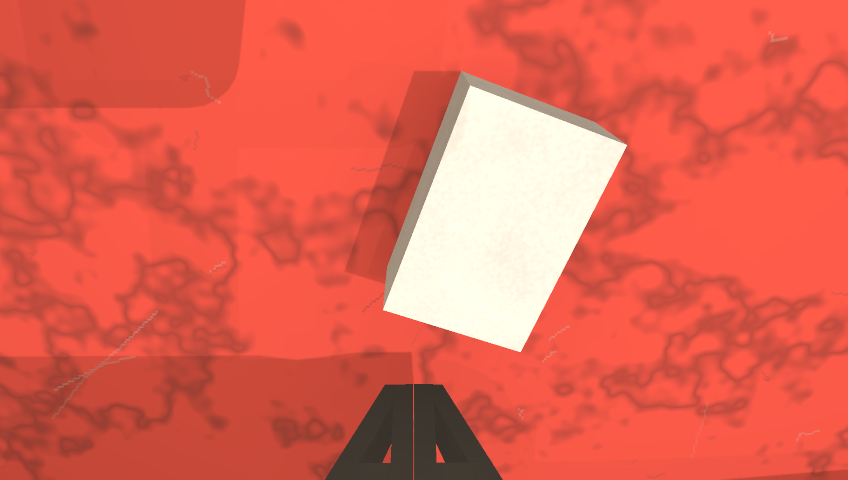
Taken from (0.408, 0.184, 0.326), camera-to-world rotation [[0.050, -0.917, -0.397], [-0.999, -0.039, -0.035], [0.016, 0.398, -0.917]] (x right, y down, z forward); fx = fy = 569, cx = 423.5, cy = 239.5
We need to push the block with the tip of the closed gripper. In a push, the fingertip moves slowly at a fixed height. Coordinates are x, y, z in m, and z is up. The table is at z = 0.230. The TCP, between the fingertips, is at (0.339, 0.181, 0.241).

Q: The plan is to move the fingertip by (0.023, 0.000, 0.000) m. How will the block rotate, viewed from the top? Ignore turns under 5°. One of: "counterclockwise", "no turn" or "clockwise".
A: clockwise

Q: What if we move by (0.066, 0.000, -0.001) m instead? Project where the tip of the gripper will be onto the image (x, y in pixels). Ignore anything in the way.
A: (433, 16)

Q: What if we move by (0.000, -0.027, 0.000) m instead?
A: (557, 404)

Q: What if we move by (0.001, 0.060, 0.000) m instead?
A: (83, 385)

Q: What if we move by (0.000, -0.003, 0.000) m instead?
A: (430, 401)
